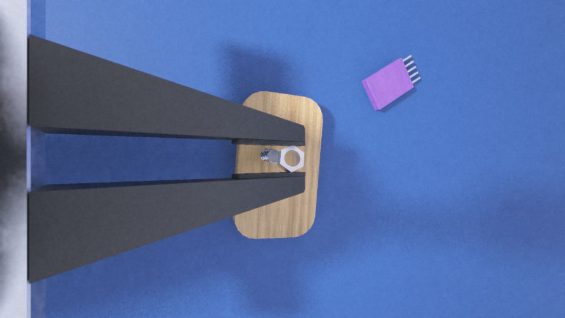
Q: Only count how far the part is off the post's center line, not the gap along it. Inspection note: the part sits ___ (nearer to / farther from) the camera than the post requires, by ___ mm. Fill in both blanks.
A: Farther from, 5.0 mm

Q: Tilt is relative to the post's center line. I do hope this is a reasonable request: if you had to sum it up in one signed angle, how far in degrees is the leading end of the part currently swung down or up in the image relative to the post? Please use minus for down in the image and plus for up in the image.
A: -12°

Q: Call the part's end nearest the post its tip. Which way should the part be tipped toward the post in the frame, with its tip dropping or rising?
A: rising
